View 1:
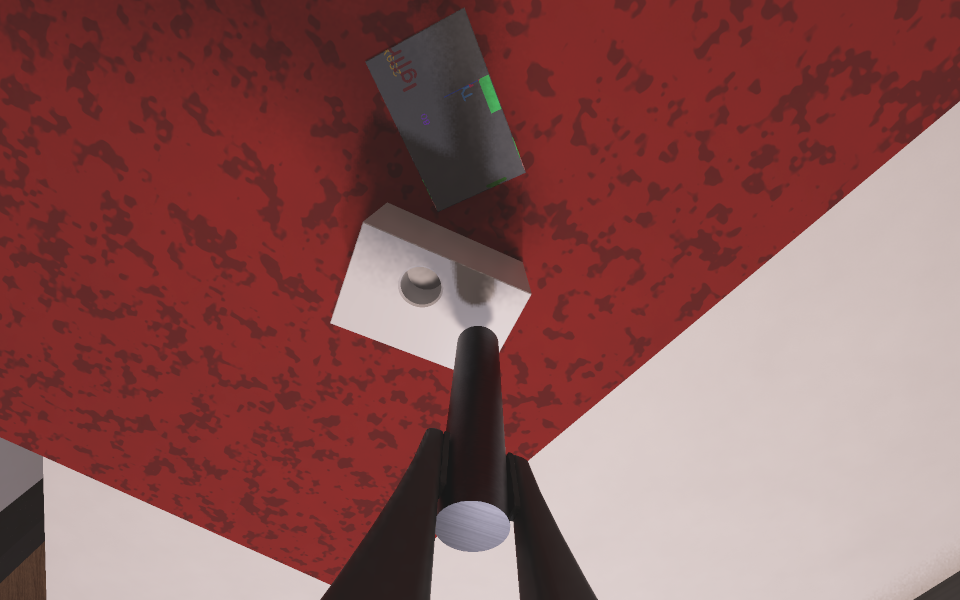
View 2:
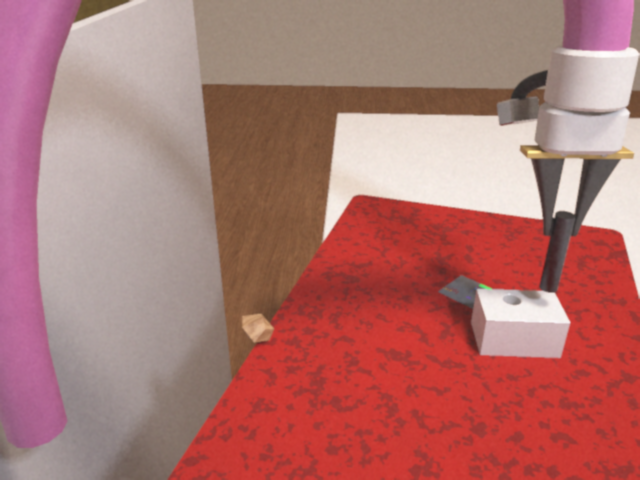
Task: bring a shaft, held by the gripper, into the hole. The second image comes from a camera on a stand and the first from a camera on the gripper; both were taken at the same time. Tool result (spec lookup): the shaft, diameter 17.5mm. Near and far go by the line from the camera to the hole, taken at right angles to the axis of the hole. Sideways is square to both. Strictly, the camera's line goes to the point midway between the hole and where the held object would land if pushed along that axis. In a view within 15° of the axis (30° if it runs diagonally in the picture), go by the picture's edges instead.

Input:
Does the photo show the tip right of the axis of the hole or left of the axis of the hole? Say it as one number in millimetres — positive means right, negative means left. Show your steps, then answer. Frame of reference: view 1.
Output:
Tip at (477, 344), hole at (420, 286)
Gap along the axis ≈ 19.2 mm
Pushed straight in, it lands at (478, 322)
Its miss has a component of 63.4 px right
Scale that way ≈ 2.19 px/mm
Offset = 63.4 / 2.19 = 28.9 mm
Answer: 28.9
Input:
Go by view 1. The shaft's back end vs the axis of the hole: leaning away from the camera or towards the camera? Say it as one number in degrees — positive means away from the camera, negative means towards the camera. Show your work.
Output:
Tip at (477, 344)
50 mm back along its center line: (475, 428)
If it were straight, that would be at (475, 429)
The difference has a component of 0.7 px towards the camera
At about 2.56 px/mm, that's 0.7 / 2.56 = 0.3 mm
Its back end leans asin(0.3 / 50) = 0° that way
Answer: 0
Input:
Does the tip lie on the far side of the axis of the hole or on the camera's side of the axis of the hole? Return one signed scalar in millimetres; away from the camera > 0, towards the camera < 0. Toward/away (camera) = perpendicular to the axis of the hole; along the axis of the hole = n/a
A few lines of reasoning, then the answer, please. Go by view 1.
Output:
View 1: tip at (477, 344), hole at (420, 286)
View 2: tip at (548, 288), hole at (511, 299)
Let g be the gap along the axis, d the offset away from view 1's camera, and s the offset to the right in view 1
s ≈ 29.0 mm
In view 1 it looks 13.8 mm out along the axis: 0.41 g + 0.89 d - 0.18 s = 13.8
In view 2 it looks 18.6 mm out along the axis: 0.83 g - 0.47 d + 0.29 s = 18.6
Solving: g = 19.3 mm, d = 12.5 mm
Answer: 12.5
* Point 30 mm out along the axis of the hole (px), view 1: (408, 317)
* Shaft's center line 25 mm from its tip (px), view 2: (553, 266)
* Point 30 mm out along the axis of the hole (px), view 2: (516, 274)
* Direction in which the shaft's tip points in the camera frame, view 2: [0.00, 0.87, 0.49]
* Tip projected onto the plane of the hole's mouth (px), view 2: (544, 303)
